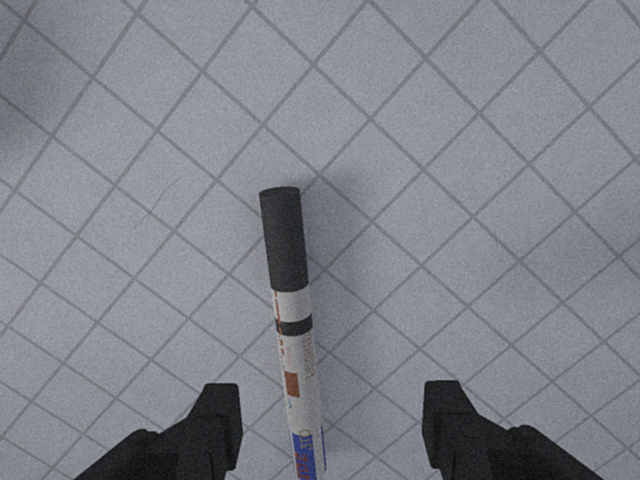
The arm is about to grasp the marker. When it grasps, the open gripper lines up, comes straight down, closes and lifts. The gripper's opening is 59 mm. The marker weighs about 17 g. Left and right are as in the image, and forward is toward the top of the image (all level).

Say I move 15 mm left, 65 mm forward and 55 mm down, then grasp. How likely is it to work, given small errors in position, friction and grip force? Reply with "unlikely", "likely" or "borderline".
likely

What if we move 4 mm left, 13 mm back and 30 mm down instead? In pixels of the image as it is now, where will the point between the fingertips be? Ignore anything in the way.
[319, 384]

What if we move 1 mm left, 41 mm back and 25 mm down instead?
[328, 448]
